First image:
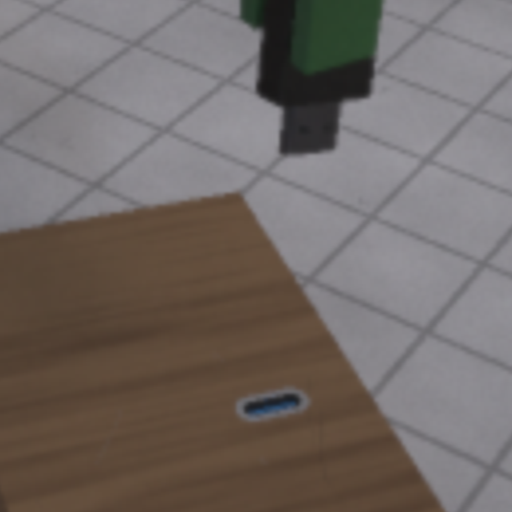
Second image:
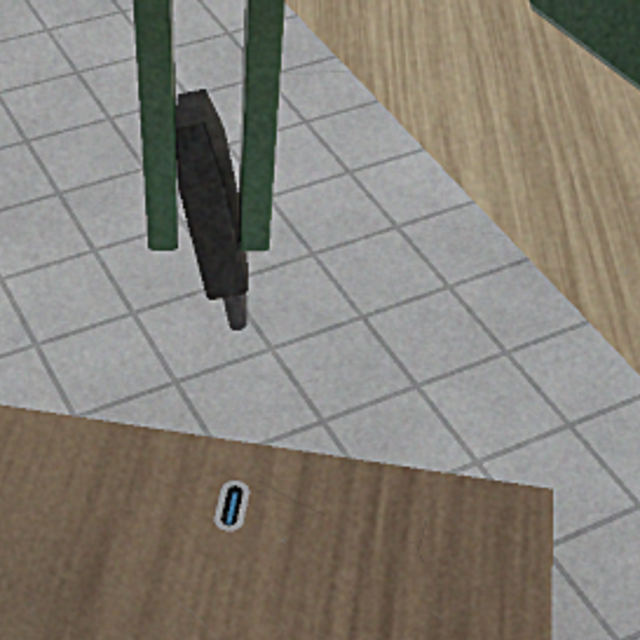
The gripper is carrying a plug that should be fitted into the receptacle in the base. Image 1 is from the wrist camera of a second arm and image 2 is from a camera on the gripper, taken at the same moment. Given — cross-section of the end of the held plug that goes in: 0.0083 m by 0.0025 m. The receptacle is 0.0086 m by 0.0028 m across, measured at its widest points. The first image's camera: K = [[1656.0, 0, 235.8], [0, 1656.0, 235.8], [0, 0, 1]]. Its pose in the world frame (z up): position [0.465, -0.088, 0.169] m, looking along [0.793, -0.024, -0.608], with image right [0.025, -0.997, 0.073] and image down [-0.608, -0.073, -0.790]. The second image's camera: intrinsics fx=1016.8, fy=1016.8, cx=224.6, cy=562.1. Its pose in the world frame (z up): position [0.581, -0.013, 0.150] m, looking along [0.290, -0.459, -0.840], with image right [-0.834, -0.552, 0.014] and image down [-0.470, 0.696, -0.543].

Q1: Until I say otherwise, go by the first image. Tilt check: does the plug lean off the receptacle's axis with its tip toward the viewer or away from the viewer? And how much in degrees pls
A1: 16° toward
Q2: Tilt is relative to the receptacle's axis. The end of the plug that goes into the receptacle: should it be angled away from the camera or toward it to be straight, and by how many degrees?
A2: Away from the camera, 16°
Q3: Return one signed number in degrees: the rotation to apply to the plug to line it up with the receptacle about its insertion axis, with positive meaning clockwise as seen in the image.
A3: 11
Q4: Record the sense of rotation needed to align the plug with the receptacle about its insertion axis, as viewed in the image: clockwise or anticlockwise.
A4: clockwise
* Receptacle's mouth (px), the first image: [272, 404]
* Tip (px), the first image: [307, 151]
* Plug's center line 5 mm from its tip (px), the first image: [311, 112]
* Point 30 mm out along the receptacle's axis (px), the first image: [292, 235]
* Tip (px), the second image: [238, 314]
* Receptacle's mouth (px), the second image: [232, 505]
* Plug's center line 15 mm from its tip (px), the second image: [215, 213]
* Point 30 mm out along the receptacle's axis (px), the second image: [236, 384]
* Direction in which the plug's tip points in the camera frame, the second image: [0.21, 0.66, 0.72]
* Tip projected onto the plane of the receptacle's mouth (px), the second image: [232, 502]
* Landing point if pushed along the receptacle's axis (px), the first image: [276, 403]
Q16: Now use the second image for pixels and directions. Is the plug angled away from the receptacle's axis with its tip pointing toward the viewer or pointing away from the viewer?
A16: Toward
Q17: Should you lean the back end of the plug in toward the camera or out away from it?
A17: toward
